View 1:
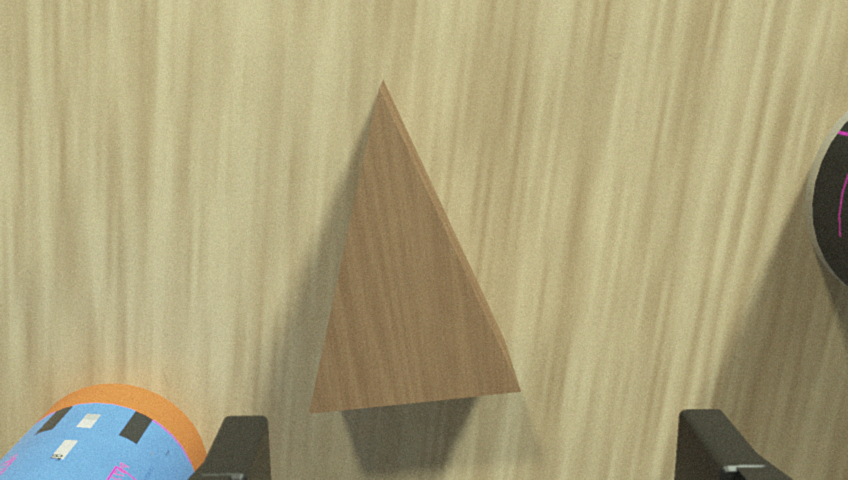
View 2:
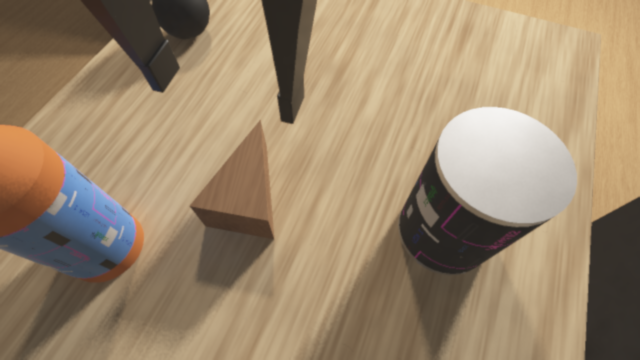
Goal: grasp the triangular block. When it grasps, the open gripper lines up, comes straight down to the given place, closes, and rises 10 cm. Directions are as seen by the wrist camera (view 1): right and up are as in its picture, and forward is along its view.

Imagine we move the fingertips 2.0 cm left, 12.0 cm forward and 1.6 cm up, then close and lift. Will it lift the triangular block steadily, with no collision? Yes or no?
No
